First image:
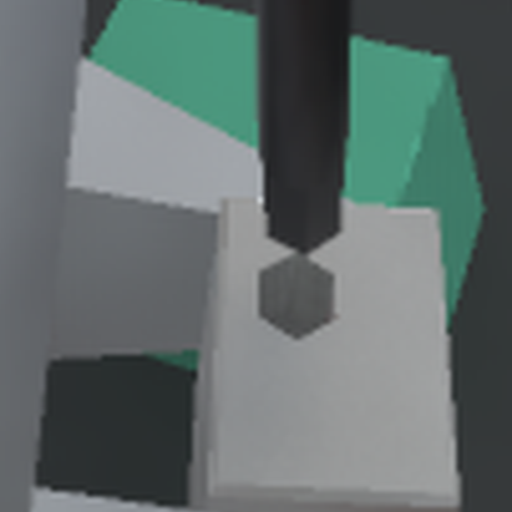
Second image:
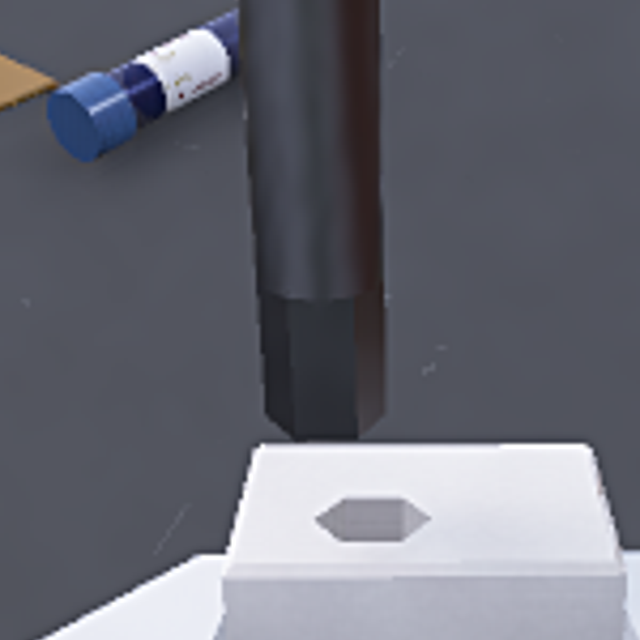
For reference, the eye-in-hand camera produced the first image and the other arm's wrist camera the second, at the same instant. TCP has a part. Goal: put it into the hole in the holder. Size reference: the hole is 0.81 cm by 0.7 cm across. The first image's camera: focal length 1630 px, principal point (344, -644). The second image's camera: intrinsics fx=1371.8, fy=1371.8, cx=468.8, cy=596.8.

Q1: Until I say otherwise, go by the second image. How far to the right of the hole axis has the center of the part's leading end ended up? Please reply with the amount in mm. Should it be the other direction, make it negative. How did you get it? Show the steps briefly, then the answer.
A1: Tip at (326, 421), hole at (372, 519)
Gap along the axis ≈ 7.2 mm
Pushed straight in, it lands at (331, 520)
Its miss has a component of 41.3 px to the left
Scale that way ≈ 14.81 px/mm
Offset = 41.3 / 14.81 = 2.8 mm
=> -2.8

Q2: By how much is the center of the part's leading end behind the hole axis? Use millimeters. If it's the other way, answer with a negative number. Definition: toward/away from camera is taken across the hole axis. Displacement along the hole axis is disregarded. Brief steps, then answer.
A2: The second image: tip at (326, 421), hole at (372, 519)
The first image: tip at (302, 216), hole at (296, 295)
Let g be the gap along the axis, d the offset away from the second image's camera, and s the offset to the right in the second image
s ≈ -2.8 mm
In the second image it looks 6.4 mm out along the axis: 0.9 g + 0.43 d + 0.01 s = 6.4
In the first image it looks -0.7 mm across the axis (right is positive): 0.97 d + 0.23 s = -0.7
Solving: g = 7.2 mm, d = -0.1 mm
=> -0.1

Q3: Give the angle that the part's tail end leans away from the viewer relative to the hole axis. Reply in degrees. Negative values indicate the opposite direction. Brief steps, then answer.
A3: If it were straight, the part would be seen about 69° from end-on
It's seen about 62° from end-on
Its tail end leans 69 - 62 = 7° toward the viewer, so its tip points away from the viewer
=> -7

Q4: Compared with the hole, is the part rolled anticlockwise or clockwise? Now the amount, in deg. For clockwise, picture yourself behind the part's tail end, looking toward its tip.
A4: anticlockwise, 3°
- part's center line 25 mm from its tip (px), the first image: (303, 31)
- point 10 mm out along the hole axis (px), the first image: (309, 227)
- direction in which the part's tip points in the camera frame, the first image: [-0.01, 0.87, 0.50]
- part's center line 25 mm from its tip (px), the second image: (308, 13)
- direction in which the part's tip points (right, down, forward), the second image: [-0.02, 0.82, 0.57]
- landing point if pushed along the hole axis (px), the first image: (294, 264)

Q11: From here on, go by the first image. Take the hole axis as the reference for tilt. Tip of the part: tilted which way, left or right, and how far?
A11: 6° to the right

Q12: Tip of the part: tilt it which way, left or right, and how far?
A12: 6° to the left
